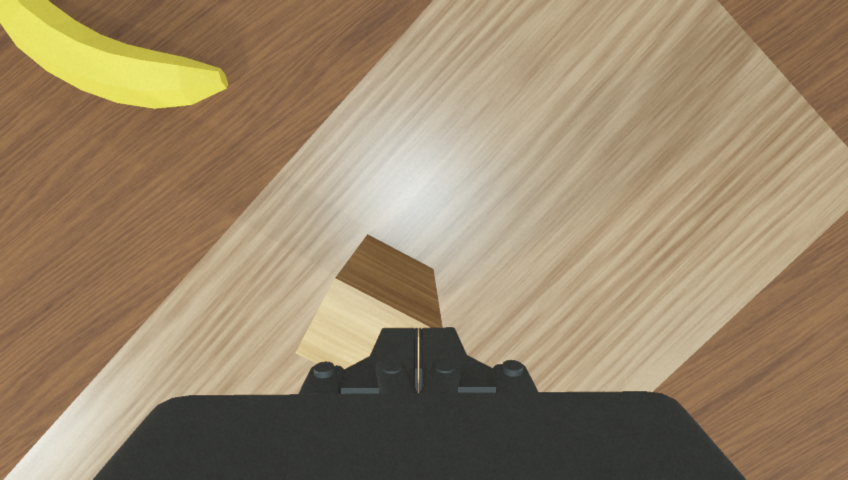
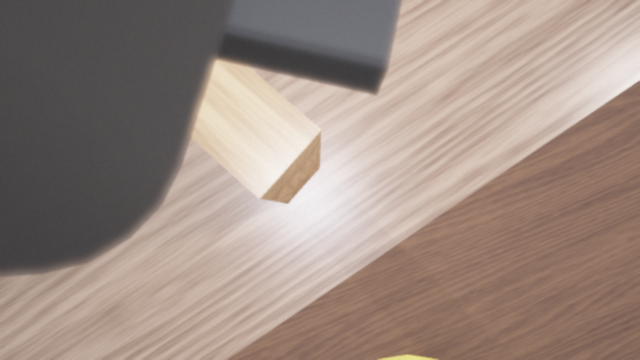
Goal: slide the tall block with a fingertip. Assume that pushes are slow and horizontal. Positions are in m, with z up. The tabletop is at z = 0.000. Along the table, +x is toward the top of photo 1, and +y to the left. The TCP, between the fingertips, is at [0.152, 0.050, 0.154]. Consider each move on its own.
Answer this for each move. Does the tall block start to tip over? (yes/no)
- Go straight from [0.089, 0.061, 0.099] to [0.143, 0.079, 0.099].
yes
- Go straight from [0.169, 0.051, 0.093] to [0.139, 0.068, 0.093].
yes
